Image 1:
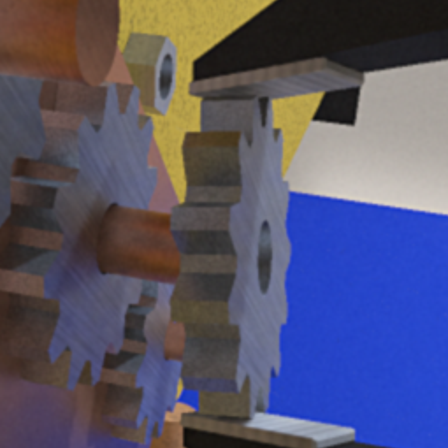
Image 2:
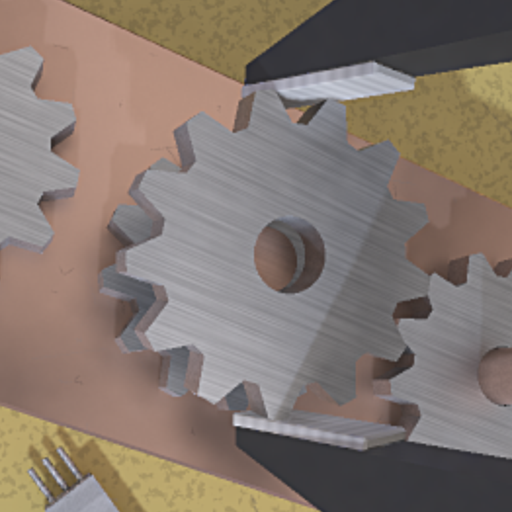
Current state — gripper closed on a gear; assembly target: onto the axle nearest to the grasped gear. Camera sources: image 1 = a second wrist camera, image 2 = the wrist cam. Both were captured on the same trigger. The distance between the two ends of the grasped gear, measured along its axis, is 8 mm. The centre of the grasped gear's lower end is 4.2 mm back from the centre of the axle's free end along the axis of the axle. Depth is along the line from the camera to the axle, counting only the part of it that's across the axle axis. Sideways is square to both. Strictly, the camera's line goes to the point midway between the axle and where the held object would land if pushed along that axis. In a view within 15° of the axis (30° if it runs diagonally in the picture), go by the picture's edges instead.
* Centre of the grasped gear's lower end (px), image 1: [216, 256]
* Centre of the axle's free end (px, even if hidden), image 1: [192, 252]
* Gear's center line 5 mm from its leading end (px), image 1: [245, 257]
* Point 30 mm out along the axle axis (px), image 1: [370, 282]
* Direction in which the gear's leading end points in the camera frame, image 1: [-0.97, -0.03, 0.25]
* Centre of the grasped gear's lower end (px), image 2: [271, 255]
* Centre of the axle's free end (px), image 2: [265, 259]
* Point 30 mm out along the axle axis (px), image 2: [330, 226]
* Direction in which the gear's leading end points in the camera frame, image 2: [-0.36, -0.02, 0.93]
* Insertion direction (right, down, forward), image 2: [-0.31, 0.13, 0.94]
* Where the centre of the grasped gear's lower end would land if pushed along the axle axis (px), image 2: [264, 259]
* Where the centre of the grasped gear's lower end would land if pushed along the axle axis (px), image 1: [192, 252]

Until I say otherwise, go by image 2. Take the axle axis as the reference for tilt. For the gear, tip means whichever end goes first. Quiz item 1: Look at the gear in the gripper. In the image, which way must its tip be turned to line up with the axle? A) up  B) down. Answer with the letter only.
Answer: B

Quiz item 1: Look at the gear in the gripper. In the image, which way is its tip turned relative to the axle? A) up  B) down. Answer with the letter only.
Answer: A
